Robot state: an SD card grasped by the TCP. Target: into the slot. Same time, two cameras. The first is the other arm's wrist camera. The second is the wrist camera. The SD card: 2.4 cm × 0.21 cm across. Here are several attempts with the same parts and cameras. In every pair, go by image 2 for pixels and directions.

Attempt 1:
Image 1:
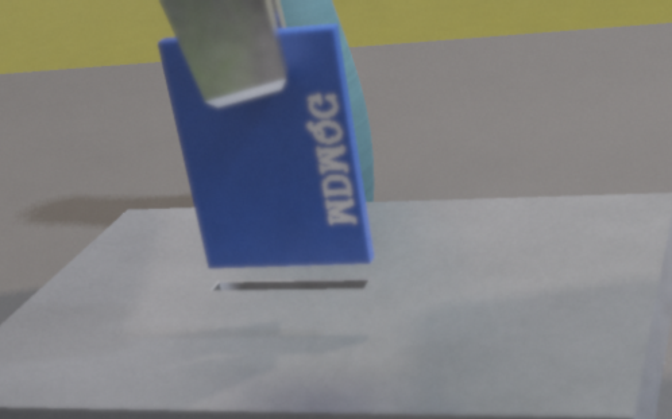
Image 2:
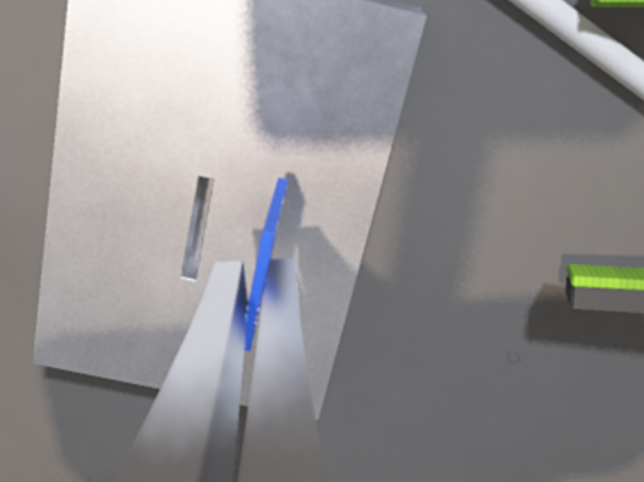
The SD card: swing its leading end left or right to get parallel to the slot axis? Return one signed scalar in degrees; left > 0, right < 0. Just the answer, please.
1

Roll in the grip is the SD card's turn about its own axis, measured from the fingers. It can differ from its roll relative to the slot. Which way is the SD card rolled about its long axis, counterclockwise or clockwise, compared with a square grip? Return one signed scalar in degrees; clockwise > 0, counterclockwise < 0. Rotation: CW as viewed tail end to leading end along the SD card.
15

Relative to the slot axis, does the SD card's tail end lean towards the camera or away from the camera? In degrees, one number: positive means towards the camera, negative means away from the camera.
-1

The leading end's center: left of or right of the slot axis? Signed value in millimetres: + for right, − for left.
15.8

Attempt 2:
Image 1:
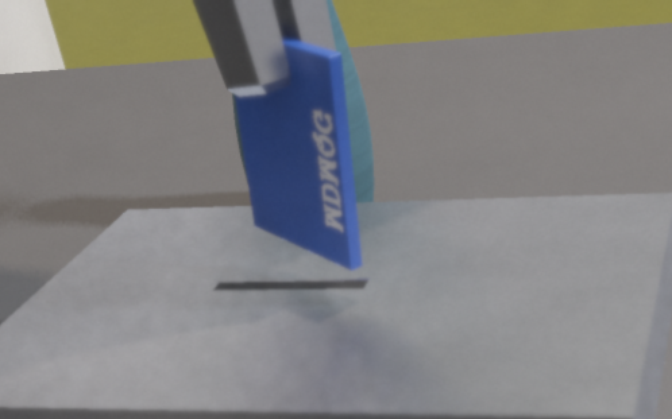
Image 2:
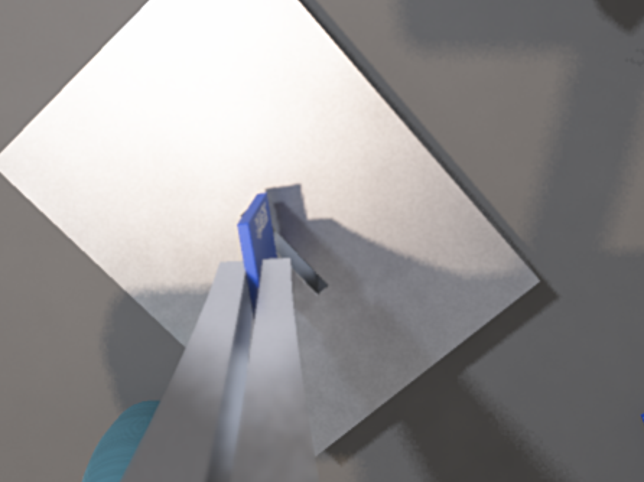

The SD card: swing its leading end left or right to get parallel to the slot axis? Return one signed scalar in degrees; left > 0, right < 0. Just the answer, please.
2

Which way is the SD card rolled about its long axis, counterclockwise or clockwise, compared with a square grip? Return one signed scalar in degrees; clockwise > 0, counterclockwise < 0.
-5

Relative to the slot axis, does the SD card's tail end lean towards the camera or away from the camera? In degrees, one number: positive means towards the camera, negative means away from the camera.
4

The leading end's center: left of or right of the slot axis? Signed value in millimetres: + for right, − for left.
-3.3

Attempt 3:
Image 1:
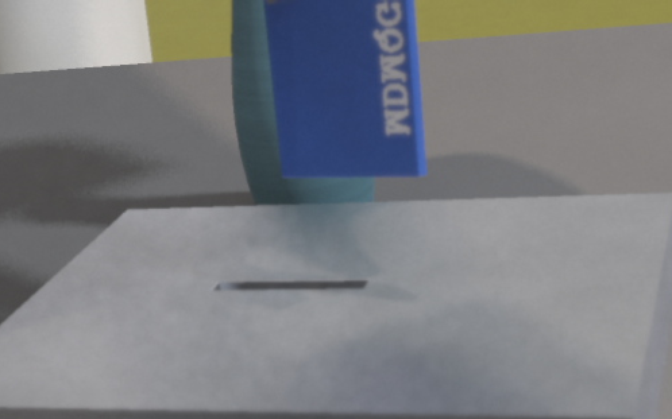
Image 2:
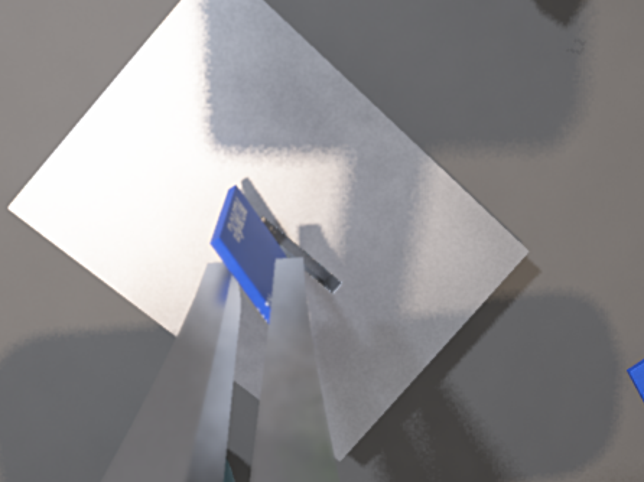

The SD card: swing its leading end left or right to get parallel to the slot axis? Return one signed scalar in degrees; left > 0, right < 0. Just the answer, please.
9

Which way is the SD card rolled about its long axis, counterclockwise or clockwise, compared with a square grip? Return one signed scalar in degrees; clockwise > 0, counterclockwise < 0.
-29

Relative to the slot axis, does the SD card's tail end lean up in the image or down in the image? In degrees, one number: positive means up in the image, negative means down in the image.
-10

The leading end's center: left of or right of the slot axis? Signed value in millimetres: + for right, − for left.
-9.6
